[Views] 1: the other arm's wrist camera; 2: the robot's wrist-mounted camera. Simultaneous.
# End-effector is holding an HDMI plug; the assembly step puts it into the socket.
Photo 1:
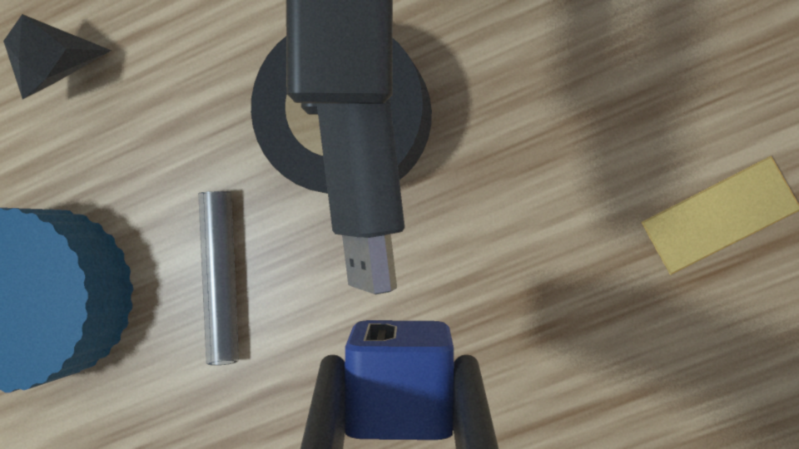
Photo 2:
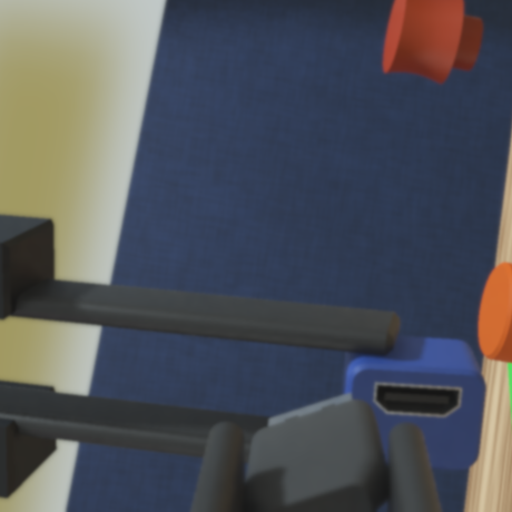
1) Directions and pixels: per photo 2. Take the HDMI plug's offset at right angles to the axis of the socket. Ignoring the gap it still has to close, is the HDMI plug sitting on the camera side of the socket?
Yes
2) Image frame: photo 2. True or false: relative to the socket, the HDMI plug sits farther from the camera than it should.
False
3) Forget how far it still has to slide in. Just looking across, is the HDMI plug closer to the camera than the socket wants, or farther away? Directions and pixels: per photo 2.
closer
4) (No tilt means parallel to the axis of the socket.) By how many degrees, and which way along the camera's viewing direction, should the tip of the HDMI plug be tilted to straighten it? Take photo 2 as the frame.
7° toward the camera
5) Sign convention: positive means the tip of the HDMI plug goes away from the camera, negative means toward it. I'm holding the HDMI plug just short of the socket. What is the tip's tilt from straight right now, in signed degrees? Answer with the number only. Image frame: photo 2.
7
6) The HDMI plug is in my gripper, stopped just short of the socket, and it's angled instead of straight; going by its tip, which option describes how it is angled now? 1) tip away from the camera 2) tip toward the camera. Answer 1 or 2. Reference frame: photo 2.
1
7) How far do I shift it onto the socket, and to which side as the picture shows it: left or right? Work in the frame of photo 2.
17.6 mm to the right
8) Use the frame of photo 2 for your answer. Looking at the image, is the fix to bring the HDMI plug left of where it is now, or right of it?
The fix is to bring it right.
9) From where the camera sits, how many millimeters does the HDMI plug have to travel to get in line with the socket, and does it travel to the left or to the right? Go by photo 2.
17.6 mm, to the right
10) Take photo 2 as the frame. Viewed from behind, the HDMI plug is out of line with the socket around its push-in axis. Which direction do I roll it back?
Clockwise
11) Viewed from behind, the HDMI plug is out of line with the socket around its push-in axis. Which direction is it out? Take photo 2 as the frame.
Counterclockwise
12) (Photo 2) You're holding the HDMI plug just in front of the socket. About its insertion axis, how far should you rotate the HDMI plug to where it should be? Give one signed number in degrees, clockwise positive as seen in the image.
+22°
